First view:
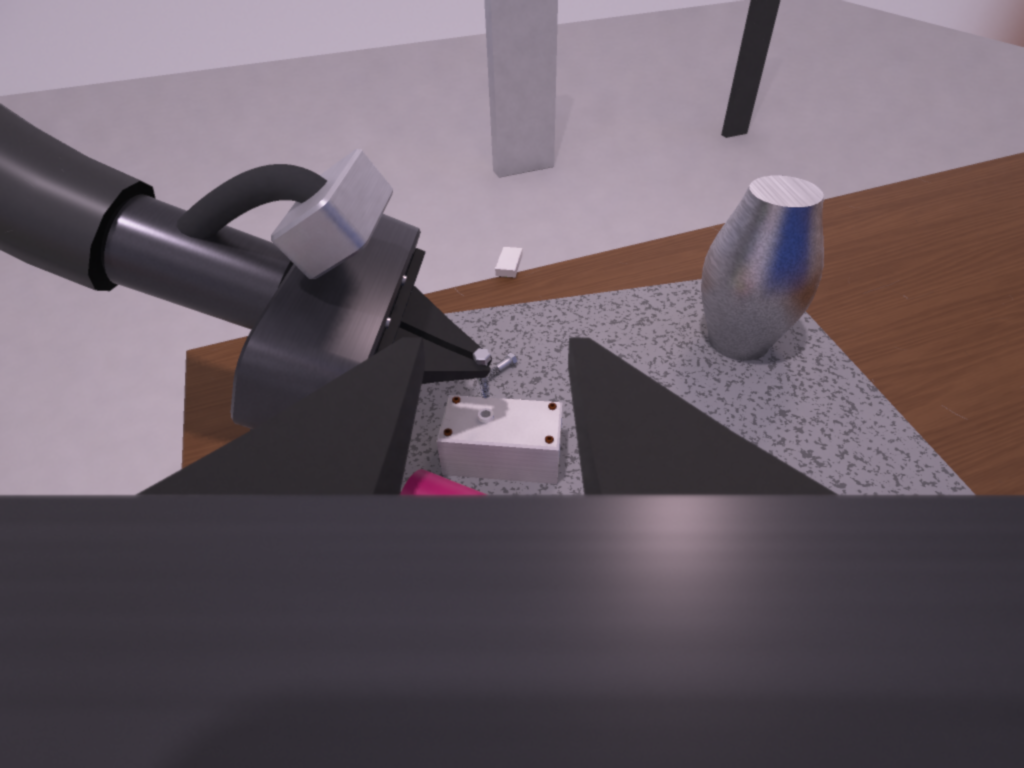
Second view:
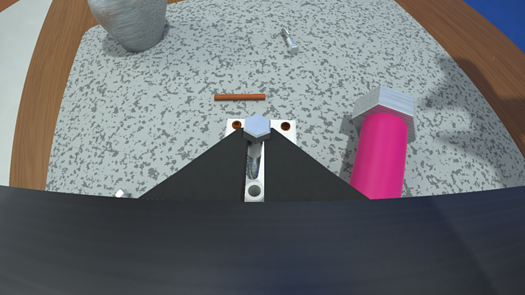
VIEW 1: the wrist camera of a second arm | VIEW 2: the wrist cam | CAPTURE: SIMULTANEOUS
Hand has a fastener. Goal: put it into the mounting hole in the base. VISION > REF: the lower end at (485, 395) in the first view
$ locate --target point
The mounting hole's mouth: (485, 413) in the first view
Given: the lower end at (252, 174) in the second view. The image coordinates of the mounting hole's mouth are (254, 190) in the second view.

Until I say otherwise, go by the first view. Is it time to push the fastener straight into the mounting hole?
Not yet. Tilt the fastener's top 5° away from the camera, pivoting on its lower end. Shift the fastener 1 mm left. Then guide it straight in.
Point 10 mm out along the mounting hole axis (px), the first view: (484, 401)
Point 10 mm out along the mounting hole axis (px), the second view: (253, 181)
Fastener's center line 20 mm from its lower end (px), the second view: (255, 147)
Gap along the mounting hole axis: 14 mm
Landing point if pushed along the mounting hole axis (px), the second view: (253, 189)
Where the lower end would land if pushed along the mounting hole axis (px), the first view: (487, 413)
